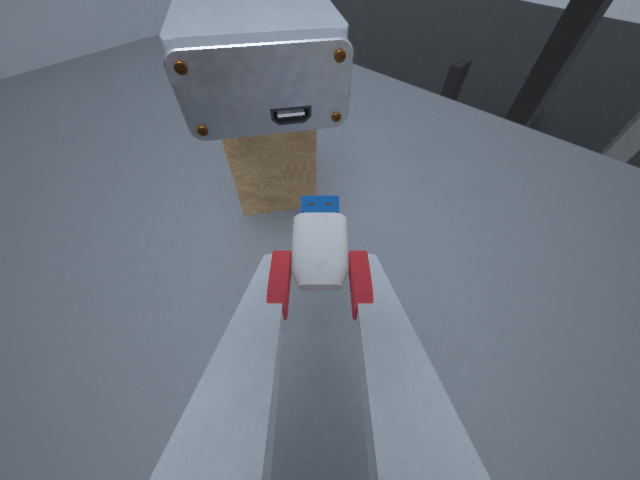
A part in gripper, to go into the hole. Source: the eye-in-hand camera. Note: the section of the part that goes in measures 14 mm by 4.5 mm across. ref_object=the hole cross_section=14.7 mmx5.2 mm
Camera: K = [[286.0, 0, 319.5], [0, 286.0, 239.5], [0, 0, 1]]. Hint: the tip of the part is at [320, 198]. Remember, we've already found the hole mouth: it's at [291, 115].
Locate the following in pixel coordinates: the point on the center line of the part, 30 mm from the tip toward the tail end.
[320, 272]

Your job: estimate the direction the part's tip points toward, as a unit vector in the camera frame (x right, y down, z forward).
[0.00, -0.87, 0.50]

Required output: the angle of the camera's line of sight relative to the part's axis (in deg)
52 degrees

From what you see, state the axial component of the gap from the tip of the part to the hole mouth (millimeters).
37.3 mm

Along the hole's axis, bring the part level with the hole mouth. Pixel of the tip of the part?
[303, 141]

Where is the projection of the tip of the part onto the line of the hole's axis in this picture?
[307, 173]

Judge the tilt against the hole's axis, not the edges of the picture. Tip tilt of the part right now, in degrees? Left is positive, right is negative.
-13°

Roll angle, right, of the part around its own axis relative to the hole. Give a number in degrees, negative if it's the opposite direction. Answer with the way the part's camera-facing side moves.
-1

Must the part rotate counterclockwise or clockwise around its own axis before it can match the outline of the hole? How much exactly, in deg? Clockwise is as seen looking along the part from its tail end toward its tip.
clockwise, 1 degree

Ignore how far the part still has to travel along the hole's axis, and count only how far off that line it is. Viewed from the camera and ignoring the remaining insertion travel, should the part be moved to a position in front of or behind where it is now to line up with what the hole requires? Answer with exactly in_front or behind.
in_front

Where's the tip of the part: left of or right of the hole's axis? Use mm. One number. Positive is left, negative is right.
-1.9

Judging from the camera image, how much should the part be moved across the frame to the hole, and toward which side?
1.9 mm toward the left

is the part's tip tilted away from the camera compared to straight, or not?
no

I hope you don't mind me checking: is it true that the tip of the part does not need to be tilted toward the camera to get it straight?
Yes
